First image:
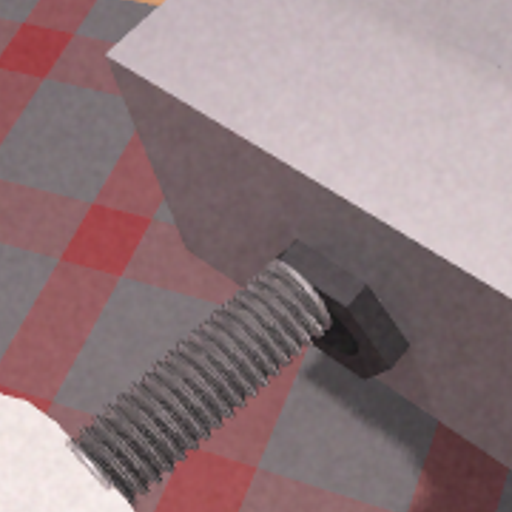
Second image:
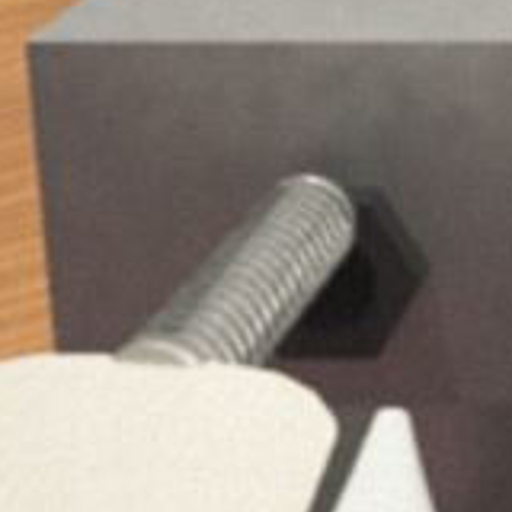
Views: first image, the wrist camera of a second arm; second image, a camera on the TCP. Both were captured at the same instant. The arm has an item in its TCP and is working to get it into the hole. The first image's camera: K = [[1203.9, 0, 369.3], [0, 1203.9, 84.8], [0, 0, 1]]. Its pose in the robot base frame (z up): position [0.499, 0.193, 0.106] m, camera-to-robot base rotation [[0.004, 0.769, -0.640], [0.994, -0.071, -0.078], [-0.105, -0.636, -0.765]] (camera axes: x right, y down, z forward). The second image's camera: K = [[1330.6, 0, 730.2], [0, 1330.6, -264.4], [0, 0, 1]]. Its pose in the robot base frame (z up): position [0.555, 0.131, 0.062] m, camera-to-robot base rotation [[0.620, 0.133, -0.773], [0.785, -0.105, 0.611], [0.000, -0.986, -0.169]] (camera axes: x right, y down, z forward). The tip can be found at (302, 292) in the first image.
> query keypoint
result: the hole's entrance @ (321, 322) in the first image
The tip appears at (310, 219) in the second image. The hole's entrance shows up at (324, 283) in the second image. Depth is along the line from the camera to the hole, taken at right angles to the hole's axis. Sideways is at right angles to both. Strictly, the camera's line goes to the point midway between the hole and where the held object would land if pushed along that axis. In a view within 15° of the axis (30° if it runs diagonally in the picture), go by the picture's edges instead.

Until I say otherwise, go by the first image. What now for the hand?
Tilt the item's back end 7° right, pivoting on its tip. Move the item 3.8 mm right and 6.5 mm away from the camera. Then slide it straight in.
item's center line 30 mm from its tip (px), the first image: (81, 490)
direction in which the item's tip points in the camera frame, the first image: [0.70, -0.58, 0.42]
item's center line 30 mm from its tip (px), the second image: (146, 412)
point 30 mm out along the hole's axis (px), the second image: (210, 500)
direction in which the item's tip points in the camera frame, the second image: [0.12, -0.14, 0.98]
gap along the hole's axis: 1.0 mm
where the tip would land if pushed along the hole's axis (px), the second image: (313, 214)
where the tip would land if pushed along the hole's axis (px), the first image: (307, 286)
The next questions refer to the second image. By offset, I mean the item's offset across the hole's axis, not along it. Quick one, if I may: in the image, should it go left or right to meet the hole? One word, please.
right
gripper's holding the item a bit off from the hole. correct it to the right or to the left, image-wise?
to the right
